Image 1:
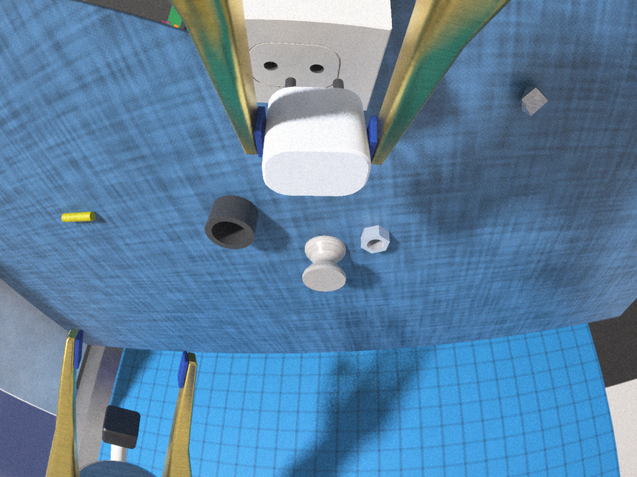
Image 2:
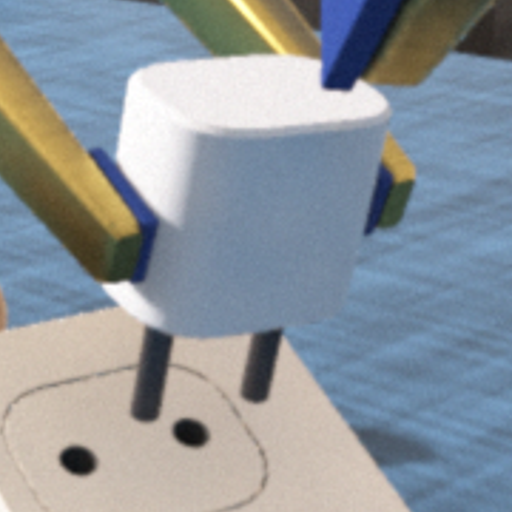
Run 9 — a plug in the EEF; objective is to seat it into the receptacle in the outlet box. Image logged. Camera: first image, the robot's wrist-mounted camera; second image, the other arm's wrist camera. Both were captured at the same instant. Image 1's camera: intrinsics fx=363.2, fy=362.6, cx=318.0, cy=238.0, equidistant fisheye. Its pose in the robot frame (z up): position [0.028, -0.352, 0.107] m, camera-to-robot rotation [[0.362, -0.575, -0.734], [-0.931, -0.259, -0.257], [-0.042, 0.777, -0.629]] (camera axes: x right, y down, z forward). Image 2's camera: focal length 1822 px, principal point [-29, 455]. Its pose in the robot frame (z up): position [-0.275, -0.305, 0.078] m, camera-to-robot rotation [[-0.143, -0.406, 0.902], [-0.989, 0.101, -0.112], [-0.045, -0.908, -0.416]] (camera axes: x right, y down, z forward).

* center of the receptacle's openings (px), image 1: [293, 67]
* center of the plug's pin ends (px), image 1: [314, 81]
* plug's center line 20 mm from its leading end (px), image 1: [315, 113]
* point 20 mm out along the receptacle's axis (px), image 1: [288, 106]
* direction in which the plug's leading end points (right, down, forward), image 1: [-0.02, -0.88, 0.47]
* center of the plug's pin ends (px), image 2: [199, 407]
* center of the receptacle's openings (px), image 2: [135, 446]
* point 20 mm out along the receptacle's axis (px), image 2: [166, 351]
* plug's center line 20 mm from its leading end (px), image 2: [223, 285]
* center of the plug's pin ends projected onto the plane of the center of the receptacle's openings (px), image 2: [189, 435]
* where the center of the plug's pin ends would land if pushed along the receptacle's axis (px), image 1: [315, 69]
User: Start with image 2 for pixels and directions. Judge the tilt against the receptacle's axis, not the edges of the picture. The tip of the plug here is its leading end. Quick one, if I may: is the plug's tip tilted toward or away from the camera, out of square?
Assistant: Toward
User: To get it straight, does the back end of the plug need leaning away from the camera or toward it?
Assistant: Toward the camera
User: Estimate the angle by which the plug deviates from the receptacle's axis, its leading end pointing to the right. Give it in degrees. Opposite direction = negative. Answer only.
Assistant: 7
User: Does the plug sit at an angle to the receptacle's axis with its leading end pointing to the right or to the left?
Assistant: right
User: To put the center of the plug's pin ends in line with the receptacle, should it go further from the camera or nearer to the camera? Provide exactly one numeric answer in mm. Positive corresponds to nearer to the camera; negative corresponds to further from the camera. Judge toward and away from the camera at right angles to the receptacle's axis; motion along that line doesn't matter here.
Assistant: 5.7
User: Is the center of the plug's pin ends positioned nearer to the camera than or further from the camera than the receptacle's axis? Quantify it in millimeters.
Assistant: 5.7 mm further
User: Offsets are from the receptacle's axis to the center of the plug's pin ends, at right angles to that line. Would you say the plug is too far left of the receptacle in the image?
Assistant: No
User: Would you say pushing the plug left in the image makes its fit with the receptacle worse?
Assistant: No
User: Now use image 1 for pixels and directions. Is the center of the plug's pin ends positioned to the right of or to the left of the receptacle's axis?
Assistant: right
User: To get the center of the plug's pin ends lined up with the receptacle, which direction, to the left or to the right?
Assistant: left
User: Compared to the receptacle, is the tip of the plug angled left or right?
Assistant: Left.
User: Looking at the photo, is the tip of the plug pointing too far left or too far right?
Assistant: It's pointing too far left.
